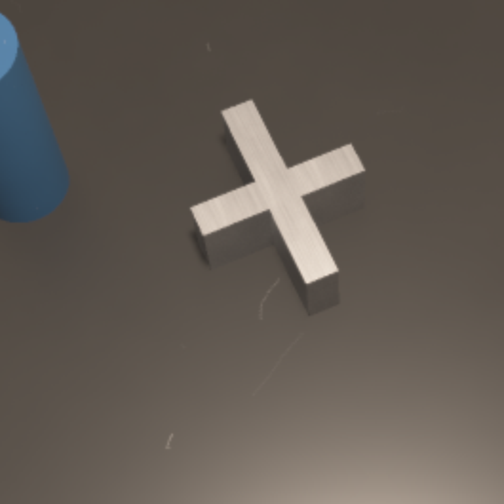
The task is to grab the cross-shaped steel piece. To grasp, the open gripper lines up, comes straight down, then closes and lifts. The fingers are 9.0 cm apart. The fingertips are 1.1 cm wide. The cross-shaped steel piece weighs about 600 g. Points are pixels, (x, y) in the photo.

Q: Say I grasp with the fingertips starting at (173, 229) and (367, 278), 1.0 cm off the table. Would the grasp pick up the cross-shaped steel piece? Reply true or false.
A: true
